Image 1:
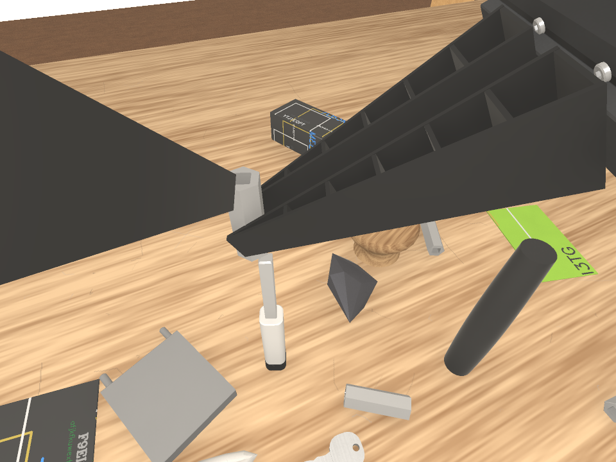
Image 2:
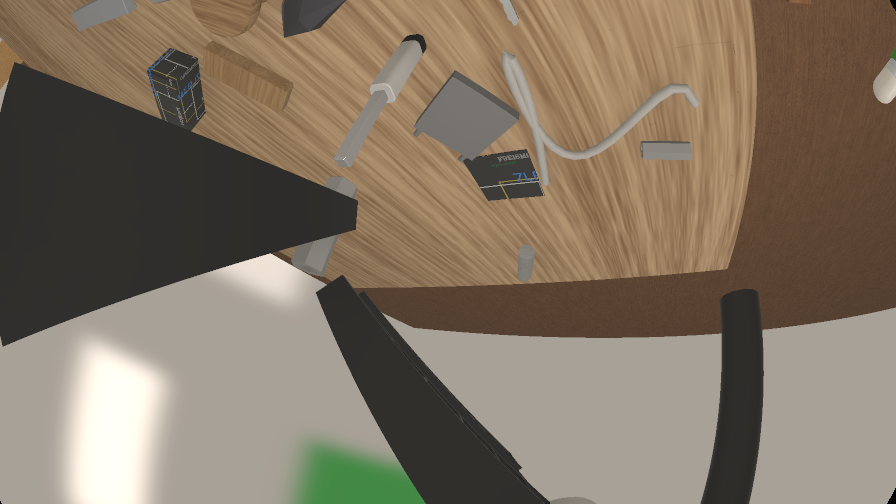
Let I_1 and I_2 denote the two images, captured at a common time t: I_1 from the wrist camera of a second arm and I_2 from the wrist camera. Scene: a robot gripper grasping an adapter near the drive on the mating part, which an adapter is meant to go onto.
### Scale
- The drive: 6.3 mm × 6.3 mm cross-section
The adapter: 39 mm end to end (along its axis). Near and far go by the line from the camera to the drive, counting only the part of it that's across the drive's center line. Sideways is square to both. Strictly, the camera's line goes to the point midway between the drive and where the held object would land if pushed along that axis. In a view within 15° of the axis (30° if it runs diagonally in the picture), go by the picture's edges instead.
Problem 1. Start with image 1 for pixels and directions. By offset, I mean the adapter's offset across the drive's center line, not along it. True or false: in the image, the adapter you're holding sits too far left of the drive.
True
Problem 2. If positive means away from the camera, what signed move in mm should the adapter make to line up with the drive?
+2 mm
